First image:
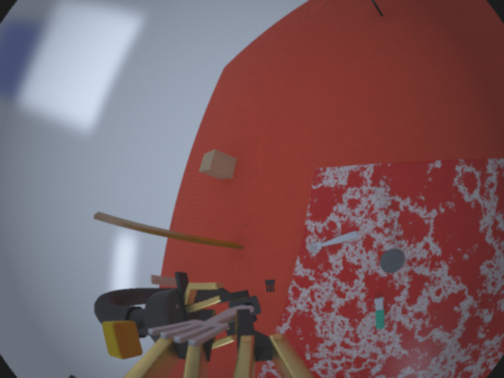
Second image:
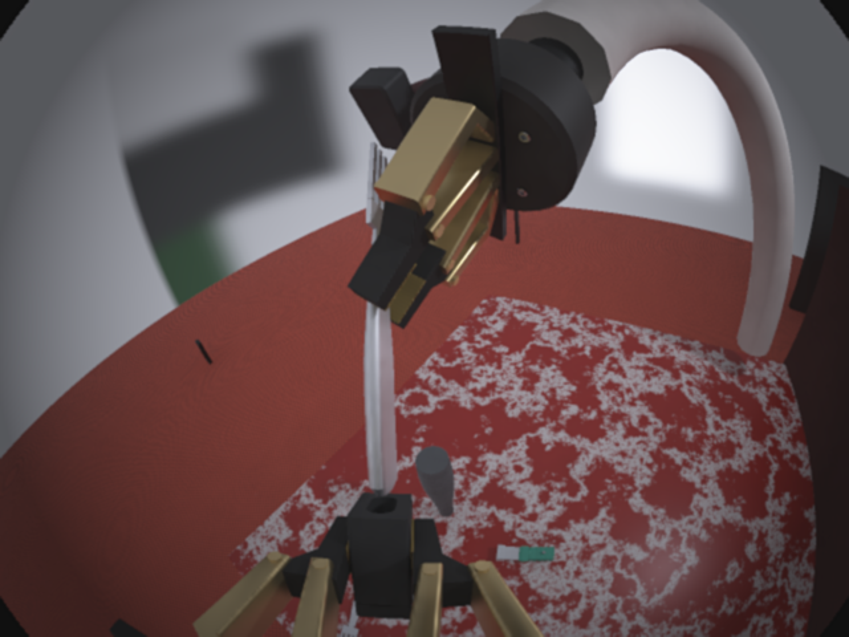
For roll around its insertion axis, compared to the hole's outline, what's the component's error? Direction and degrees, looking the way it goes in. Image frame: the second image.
Clockwise 17°
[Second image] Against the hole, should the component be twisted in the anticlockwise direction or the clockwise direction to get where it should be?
anticlockwise
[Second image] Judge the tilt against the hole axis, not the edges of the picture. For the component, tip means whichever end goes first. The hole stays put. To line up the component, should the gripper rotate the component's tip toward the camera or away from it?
Rotate the tip 6° toward the camera.
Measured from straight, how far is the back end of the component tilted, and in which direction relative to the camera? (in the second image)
6°, toward the camera
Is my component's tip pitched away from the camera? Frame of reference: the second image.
Yes.
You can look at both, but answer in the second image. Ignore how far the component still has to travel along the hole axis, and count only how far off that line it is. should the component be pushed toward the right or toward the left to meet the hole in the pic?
toward the left
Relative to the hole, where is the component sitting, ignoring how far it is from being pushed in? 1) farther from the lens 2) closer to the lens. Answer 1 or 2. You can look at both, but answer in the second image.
1
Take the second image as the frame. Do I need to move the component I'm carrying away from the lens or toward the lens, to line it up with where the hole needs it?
I need to move it toward the lens.
